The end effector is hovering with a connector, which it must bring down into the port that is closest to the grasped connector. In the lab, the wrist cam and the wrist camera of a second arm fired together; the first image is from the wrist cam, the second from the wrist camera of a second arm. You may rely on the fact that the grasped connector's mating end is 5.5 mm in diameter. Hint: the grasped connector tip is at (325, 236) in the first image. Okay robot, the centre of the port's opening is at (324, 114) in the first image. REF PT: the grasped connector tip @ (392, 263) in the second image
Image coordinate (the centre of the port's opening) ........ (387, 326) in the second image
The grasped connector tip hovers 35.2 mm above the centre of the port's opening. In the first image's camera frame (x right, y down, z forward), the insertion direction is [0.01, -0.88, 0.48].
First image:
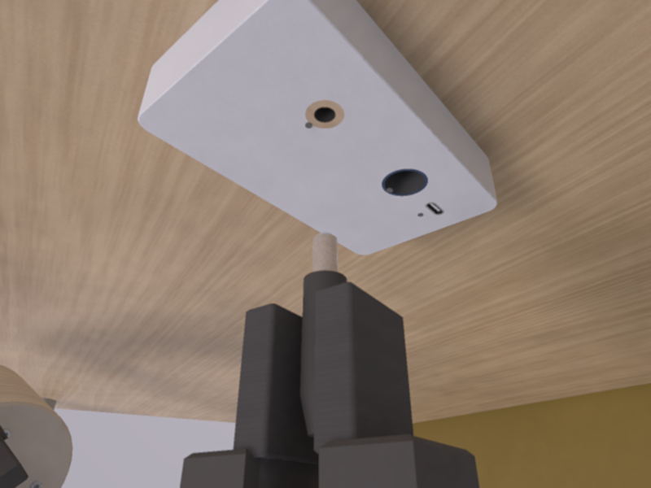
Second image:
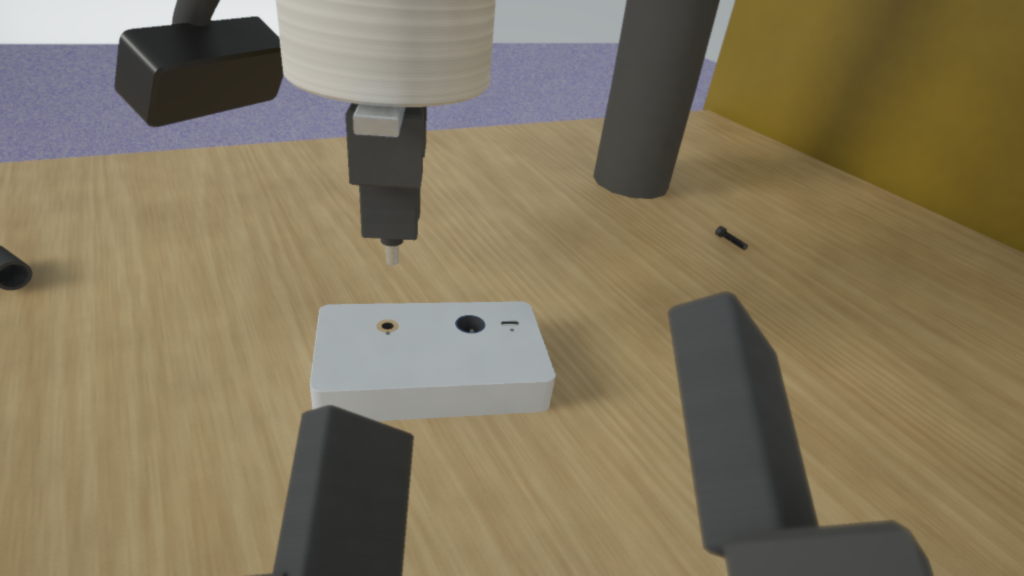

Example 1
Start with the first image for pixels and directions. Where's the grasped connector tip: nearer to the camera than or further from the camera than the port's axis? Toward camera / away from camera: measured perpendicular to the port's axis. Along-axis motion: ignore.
Further
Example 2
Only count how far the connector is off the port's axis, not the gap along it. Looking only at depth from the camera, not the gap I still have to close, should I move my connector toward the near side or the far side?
Toward the near side.
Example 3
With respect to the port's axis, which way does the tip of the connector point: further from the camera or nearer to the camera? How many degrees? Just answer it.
1.4° further
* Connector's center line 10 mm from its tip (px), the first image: (325, 275)
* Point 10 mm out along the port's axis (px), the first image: (324, 144)
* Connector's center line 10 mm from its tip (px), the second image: (392, 243)
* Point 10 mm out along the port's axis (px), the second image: (387, 308)
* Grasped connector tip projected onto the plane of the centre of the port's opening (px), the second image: (392, 327)
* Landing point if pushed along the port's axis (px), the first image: (326, 121)
